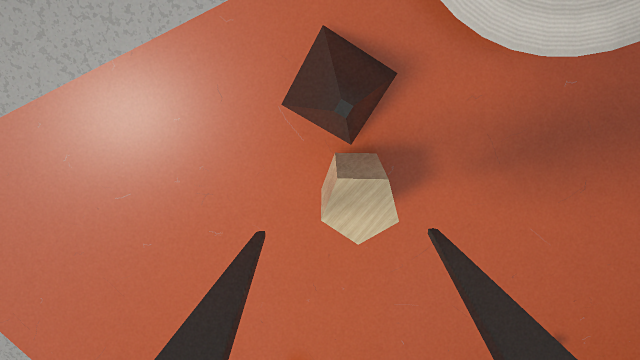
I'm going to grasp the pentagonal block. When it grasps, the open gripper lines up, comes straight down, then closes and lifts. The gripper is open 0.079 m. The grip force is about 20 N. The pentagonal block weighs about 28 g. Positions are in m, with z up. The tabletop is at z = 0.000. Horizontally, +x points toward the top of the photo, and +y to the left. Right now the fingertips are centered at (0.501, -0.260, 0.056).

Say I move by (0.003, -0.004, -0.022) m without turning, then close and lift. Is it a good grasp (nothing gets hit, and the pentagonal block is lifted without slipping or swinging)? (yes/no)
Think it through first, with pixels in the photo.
Open fingertips: (279, 206) and (423, 203)
Their height above the table: 0.034 m
Way in: clear.
The fingers overlap it by 0.007 m from their tips.
Width at the pads: 0.038 m
Once gripped, the pads press on it about 20° from head-on.
Weight: about 28 g
Center of mass: (357, 193), 0.002 m horizontally from the middle of where it's gripped
The pads can hold that.
Answer: yes

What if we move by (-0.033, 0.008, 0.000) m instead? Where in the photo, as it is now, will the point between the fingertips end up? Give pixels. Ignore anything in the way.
(329, 285)

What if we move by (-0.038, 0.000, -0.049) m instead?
(339, 239)

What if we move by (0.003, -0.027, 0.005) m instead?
(405, 234)

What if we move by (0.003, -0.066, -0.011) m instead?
(472, 215)
